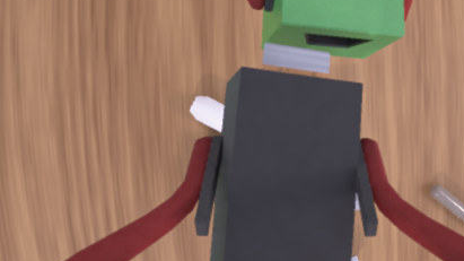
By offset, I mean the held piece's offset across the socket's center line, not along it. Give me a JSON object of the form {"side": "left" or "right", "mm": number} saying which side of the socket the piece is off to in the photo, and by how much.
{"side": "left", "mm": 11}
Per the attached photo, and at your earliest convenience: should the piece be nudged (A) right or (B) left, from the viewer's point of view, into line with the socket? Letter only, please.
A
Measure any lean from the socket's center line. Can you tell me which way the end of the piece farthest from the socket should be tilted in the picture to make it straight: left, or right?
Right
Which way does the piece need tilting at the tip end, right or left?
Left
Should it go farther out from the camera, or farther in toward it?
Farther out from the camera, 8 mm.
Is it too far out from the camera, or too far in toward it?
Too far in toward the camera, 8 mm.
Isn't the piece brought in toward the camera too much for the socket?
Yes
